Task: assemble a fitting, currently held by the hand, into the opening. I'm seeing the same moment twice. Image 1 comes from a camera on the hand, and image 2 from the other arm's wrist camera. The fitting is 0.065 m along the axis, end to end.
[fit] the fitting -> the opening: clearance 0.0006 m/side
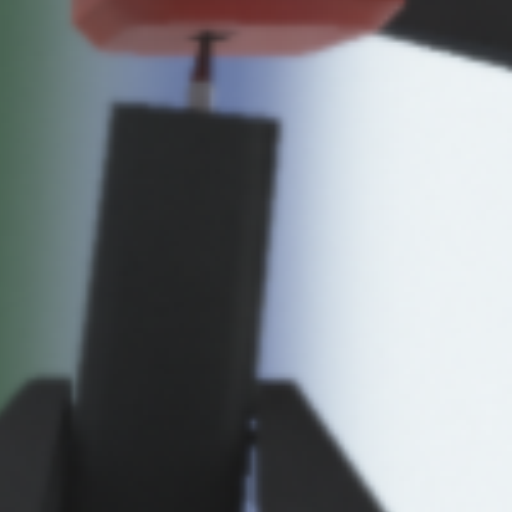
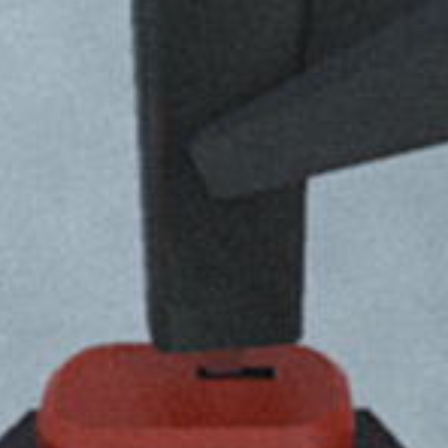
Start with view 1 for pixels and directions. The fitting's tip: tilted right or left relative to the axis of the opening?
right

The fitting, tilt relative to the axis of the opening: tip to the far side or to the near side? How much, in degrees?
0.8 degrees to the far side

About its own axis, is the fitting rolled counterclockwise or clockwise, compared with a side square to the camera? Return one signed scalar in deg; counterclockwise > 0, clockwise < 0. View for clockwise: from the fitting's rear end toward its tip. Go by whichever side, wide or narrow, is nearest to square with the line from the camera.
1.6

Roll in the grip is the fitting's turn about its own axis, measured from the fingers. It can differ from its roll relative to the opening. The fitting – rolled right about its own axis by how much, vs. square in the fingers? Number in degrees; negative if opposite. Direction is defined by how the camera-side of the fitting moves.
0.0

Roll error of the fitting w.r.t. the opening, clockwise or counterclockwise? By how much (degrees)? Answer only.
10.4 degrees counterclockwise

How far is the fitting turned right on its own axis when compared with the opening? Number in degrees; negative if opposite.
-10.4

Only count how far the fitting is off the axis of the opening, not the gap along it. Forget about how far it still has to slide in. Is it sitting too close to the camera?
No

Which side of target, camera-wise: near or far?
Far.

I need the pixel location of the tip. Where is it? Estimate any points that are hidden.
(206, 41)

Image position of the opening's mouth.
(211, 37)

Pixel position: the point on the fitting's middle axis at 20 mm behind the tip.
(176, 314)

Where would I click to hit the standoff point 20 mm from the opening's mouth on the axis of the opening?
(209, 313)

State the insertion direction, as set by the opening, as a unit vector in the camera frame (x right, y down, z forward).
[0.01, -1.00, 0.07]

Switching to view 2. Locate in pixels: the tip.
(223, 371)

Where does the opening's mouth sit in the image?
(236, 373)

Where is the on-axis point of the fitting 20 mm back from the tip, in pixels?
(221, 206)

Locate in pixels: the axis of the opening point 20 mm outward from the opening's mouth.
(235, 215)

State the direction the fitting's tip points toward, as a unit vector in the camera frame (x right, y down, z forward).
[0.00, 0.96, 0.27]

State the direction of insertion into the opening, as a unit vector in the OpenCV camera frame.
[0.00, 0.93, 0.36]

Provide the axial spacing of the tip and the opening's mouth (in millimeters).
0

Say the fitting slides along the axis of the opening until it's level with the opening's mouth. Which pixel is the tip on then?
(223, 372)

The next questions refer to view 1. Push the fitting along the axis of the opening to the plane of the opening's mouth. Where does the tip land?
(206, 38)

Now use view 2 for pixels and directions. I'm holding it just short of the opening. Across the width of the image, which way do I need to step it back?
To the right.
